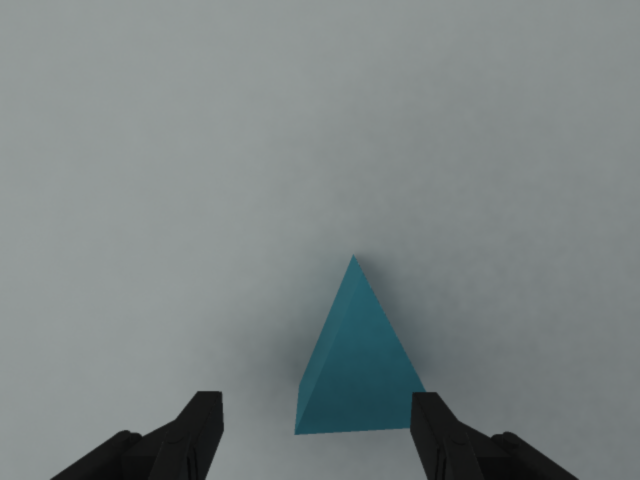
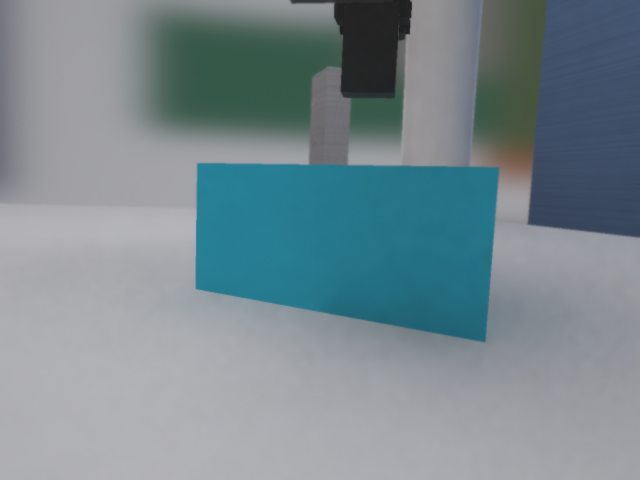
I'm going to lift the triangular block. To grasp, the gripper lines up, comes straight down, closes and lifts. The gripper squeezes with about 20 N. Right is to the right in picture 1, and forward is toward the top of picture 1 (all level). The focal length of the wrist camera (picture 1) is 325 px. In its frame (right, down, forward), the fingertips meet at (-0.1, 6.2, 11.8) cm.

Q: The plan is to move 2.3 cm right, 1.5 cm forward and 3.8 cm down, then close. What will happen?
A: It's held firmly, and lifts cleanly.

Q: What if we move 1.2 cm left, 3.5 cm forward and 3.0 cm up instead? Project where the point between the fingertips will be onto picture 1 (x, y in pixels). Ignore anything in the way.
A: (268, 371)

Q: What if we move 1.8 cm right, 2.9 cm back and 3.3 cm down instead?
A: (355, 417)
